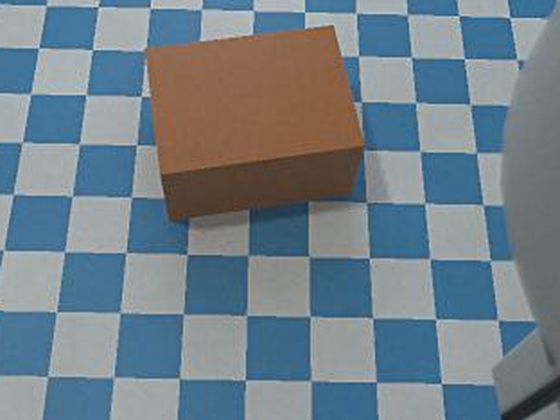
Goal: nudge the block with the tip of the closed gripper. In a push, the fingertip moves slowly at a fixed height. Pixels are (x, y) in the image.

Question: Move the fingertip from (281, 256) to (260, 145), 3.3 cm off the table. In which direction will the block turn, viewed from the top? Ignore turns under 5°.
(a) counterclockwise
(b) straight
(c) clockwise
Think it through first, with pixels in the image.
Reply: In the image, it goes mostly up.
The center of mass is at (250, 123). Projected to the push's height, it's at (251, 108).
The push's line passes through the center of mass.
Pushing up, through the center of mass, slides it with almost no turn.
Answer: b
